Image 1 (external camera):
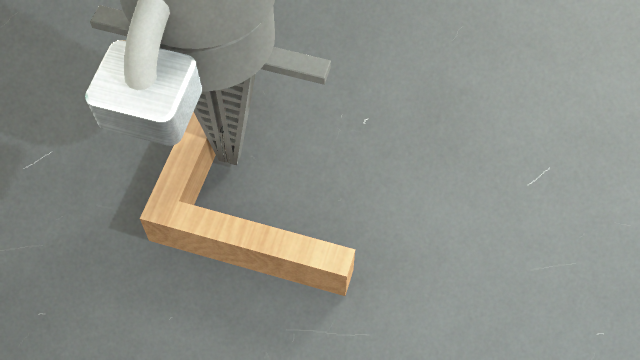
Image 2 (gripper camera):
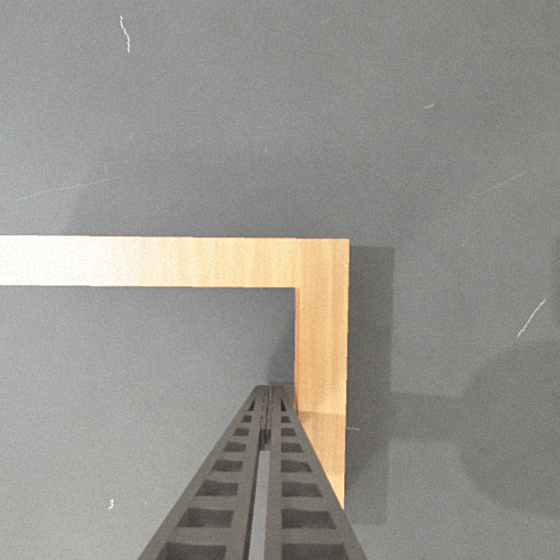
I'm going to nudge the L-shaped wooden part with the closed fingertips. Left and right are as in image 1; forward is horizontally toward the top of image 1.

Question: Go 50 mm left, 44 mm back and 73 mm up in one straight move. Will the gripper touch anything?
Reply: Yes
